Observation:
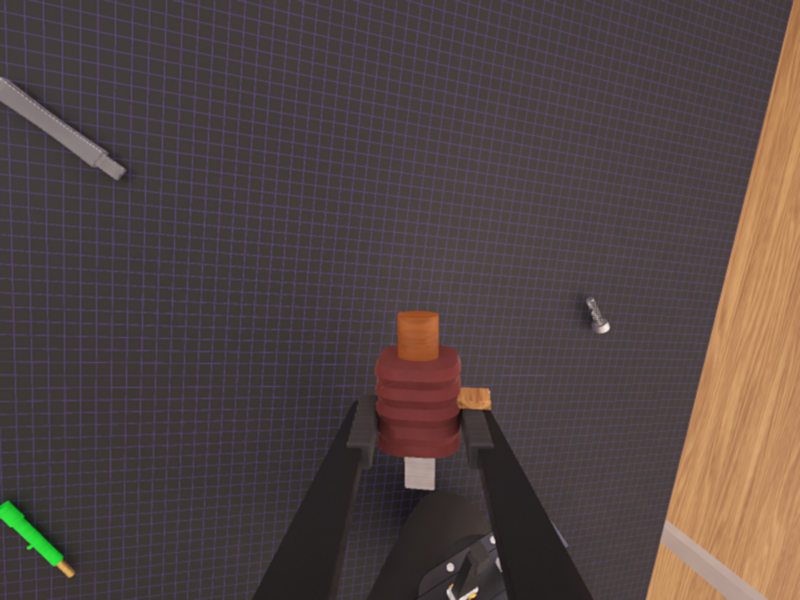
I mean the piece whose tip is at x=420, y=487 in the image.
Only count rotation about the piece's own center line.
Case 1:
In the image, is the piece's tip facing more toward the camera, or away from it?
Away
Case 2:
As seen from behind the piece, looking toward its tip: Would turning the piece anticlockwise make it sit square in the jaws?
Yes
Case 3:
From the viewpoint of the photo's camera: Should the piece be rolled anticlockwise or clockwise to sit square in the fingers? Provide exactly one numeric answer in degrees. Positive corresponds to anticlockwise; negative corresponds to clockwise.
6
